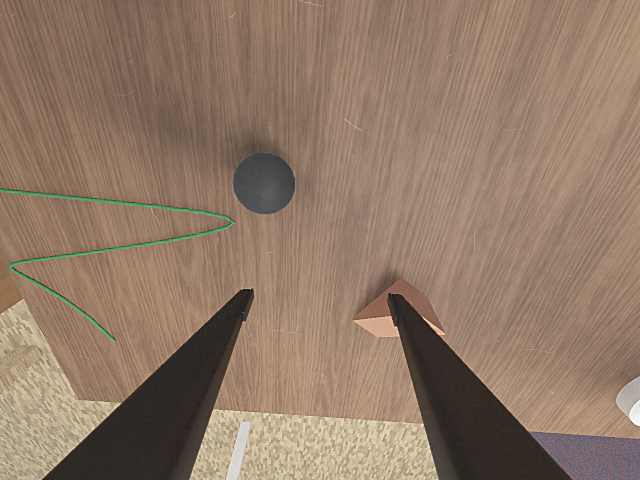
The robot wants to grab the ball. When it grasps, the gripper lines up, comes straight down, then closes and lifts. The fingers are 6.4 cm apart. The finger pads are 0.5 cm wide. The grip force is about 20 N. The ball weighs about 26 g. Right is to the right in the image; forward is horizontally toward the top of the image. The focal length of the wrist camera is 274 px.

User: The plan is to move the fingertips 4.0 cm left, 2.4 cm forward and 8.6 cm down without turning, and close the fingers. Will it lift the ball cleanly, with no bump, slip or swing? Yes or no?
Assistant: Yes

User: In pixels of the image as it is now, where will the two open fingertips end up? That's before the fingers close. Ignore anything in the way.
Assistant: (223, 189) and (312, 191)

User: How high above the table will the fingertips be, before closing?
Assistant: 2.3 cm

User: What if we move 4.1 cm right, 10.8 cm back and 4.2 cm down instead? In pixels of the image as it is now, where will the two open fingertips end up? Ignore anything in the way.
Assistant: (332, 367) and (413, 370)

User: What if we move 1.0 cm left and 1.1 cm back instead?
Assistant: (236, 309) and (364, 314)
